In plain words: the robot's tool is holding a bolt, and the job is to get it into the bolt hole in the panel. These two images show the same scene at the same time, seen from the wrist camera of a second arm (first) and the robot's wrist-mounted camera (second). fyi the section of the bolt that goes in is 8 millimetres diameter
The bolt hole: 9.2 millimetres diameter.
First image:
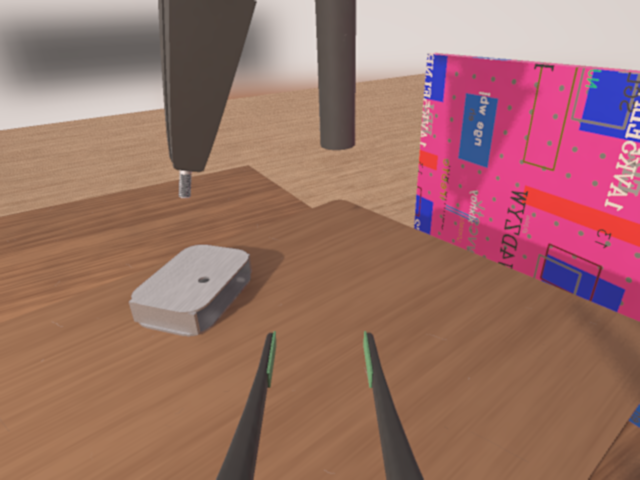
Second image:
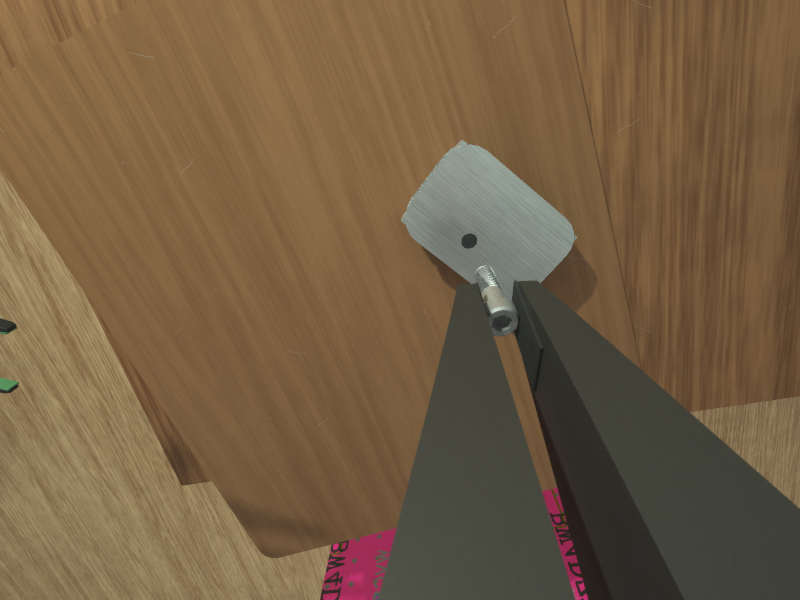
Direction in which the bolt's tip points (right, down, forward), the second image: [0.01, -0.53, 0.84]
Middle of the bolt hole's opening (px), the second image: (469, 241)
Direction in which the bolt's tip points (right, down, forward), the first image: [-0.15, 0.91, 0.38]
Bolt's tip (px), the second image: (484, 273)
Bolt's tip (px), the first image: (184, 196)
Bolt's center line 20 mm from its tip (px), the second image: (493, 300)
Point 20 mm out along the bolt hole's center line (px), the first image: (199, 257)
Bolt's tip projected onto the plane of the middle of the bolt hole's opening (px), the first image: (201, 282)
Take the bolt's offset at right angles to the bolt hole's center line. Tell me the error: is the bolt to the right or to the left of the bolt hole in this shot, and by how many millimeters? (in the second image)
To the left, 2.7 millimeters
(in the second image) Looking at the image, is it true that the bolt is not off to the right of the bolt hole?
Yes
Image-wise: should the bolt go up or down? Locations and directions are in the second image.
Down
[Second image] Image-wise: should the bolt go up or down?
Down
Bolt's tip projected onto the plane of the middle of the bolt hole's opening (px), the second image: (464, 237)
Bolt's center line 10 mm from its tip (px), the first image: (185, 182)
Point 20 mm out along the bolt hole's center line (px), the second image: (474, 249)
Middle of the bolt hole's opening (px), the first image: (203, 279)
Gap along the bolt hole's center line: 69.5 mm
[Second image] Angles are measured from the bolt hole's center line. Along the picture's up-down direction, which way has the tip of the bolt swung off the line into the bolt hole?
Upward
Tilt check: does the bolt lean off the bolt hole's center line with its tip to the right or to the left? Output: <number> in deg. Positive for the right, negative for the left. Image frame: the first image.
-12
